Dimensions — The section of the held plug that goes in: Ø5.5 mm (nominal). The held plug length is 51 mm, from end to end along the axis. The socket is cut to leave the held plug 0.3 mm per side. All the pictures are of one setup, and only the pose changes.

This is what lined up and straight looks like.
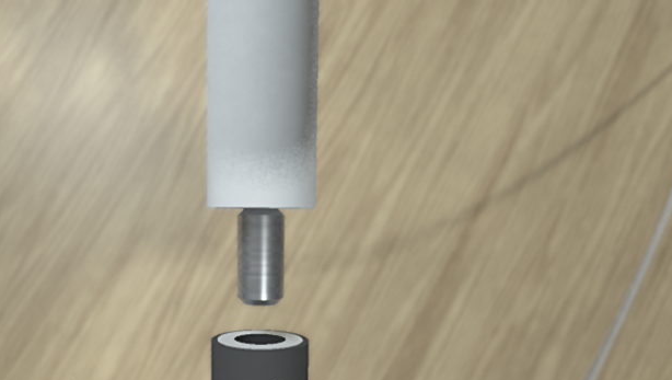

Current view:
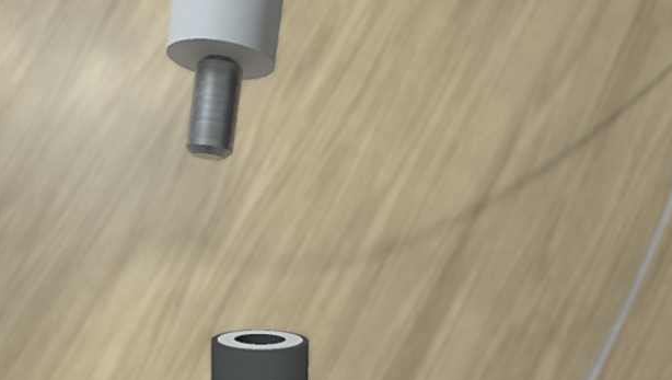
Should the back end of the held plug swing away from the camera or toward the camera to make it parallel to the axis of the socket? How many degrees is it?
Toward, 4°

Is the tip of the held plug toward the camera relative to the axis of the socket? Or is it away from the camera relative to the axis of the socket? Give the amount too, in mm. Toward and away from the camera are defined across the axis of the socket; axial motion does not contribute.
Away, 0.5 mm

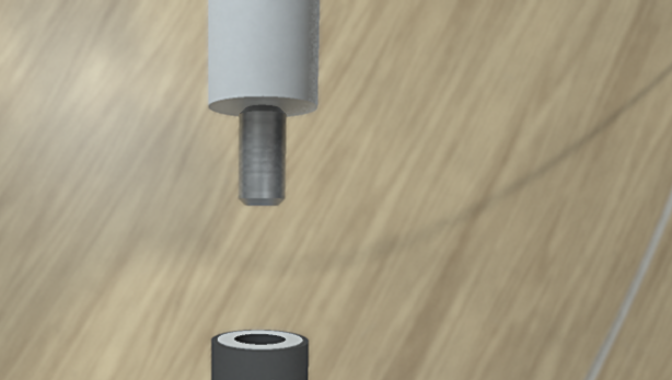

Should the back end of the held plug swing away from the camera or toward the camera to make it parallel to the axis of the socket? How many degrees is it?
0°

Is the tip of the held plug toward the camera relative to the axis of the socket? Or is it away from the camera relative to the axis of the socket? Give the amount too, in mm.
Away, 0.1 mm

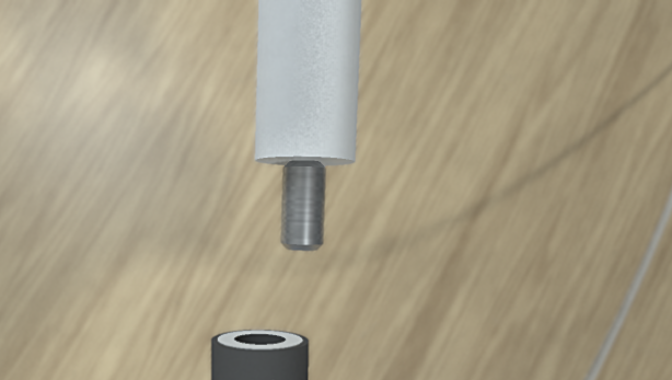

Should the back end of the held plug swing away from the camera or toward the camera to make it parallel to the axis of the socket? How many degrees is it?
0°

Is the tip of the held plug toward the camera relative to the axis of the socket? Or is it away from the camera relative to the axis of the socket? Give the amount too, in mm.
Away, 6.3 mm

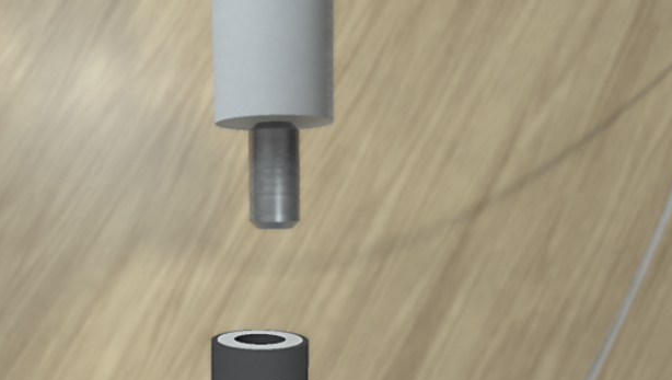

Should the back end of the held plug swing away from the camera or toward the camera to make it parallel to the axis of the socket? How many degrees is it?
Away, 2°

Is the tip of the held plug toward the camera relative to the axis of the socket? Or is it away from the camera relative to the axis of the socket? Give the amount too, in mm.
Toward, 4.1 mm

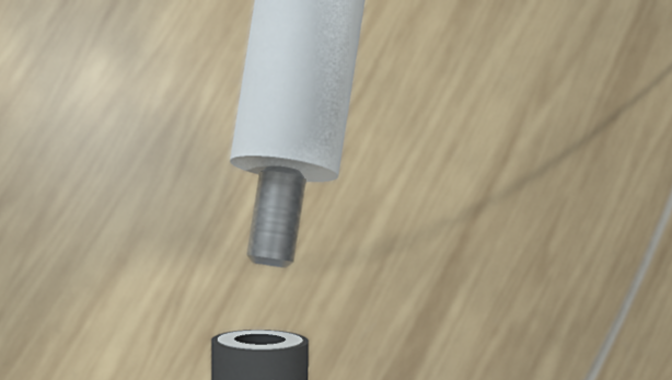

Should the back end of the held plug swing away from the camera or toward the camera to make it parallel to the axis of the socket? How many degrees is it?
Toward, 6°

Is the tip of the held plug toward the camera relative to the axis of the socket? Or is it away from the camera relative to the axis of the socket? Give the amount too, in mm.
Toward, 1.4 mm
